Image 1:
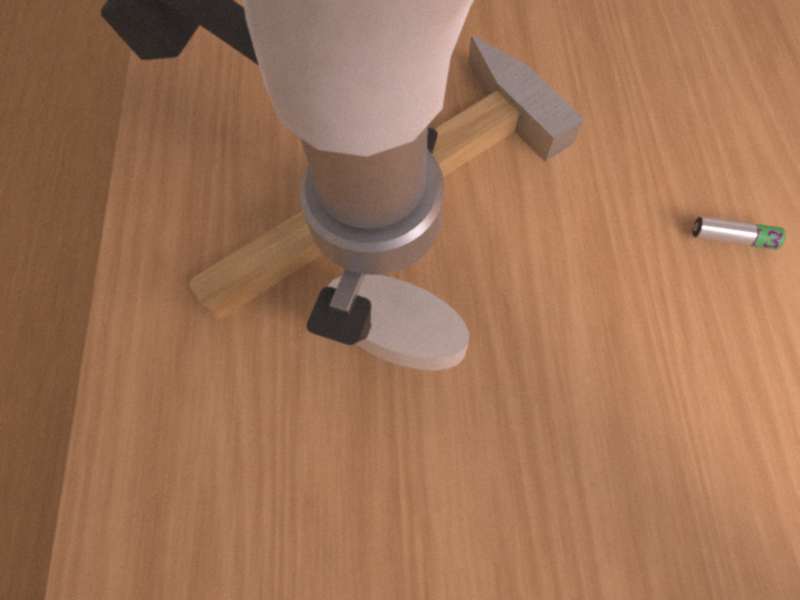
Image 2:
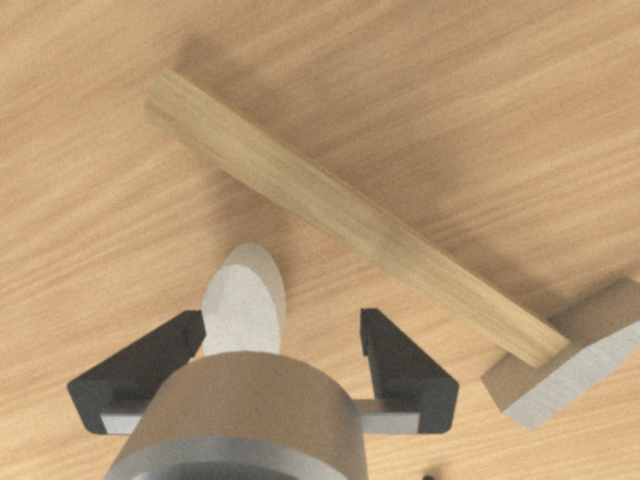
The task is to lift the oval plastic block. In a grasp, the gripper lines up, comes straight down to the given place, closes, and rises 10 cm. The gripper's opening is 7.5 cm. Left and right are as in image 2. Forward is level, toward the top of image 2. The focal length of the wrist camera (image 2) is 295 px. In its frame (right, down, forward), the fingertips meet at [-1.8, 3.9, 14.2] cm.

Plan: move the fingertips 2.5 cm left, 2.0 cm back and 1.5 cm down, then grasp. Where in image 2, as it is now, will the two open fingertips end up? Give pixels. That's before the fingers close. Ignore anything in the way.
[176, 334] and [310, 333]

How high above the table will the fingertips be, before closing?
2.0 cm

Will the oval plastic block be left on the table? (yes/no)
no
